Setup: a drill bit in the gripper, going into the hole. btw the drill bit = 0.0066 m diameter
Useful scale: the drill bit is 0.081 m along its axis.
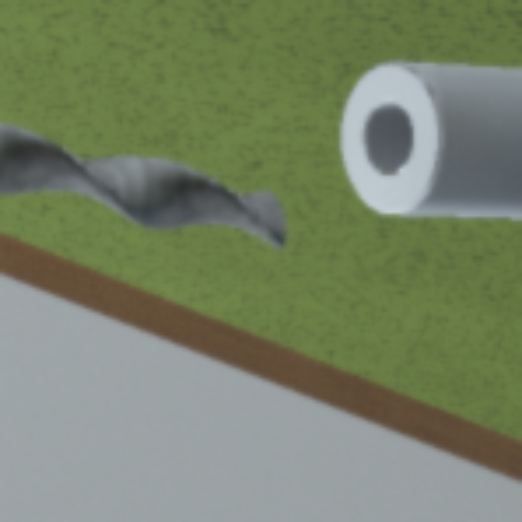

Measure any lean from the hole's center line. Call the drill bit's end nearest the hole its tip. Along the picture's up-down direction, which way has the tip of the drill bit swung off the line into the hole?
Downward

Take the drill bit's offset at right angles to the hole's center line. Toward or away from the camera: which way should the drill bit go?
Away from the camera

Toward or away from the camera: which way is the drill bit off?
Toward the camera

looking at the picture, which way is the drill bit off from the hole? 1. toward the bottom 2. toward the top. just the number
1

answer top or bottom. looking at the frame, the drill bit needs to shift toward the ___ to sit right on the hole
top
